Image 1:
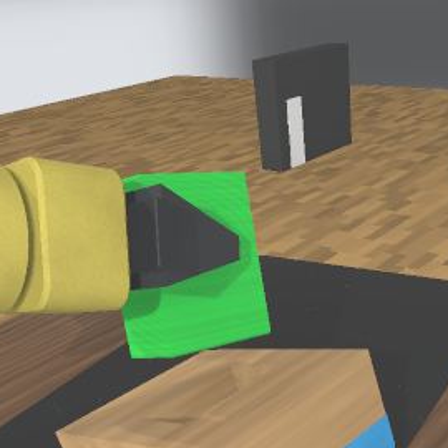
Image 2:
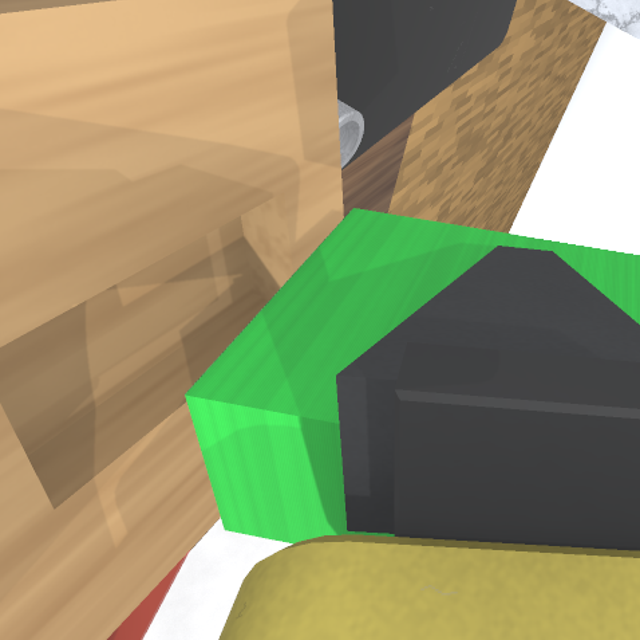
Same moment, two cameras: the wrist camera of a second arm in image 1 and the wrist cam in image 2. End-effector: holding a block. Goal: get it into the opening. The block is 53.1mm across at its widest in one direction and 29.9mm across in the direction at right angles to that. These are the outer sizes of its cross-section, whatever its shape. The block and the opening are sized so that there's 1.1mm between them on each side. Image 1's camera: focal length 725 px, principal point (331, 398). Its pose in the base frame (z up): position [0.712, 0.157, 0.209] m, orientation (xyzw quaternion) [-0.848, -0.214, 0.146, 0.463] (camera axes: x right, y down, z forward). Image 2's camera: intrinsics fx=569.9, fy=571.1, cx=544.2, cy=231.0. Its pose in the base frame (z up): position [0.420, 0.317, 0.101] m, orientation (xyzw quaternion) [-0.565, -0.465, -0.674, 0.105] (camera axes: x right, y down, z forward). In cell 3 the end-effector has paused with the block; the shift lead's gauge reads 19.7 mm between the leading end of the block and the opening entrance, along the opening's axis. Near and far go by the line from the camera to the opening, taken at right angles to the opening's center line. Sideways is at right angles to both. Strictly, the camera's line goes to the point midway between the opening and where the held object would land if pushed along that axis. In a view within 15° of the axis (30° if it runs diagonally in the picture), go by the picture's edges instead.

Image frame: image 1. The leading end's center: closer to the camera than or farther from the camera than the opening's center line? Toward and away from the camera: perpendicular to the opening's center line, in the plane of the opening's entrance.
Farther

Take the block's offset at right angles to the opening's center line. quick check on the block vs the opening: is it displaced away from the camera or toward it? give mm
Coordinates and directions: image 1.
away from the camera, 3.1 mm

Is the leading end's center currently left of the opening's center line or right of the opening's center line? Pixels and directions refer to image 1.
Right

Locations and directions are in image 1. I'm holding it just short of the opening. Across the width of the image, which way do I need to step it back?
To the left.

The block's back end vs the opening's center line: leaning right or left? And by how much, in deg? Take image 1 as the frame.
9.2 deg right

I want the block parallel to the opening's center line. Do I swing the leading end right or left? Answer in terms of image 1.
Right

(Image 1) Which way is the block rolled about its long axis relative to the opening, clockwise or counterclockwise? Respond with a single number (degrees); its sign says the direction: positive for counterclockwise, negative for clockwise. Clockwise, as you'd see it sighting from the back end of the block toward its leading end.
0.0

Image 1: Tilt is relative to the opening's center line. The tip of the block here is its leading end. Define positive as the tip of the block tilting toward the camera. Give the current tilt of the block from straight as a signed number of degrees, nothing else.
8.2

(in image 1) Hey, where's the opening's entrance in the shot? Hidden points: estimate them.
(209, 392)

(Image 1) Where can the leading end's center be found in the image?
(203, 345)

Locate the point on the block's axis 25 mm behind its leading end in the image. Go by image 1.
(192, 287)

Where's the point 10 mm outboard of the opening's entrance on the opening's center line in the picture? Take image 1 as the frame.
(201, 371)

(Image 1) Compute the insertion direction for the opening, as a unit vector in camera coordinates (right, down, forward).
[0.27, 0.90, 0.36]

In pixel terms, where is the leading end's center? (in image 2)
(295, 345)

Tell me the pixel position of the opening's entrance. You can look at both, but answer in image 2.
(185, 328)

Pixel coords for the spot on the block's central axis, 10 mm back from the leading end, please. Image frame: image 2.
(348, 354)

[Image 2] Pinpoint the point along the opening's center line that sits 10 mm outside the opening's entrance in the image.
(229, 346)

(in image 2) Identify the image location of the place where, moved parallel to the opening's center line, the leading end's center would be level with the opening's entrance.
(209, 311)

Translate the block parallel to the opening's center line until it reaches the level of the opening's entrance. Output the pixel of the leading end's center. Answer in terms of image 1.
(218, 386)

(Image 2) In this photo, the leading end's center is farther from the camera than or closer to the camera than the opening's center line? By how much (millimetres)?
3.4 mm farther

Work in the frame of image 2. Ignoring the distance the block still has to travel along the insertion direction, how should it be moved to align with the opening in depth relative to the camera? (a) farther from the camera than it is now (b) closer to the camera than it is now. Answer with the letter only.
b
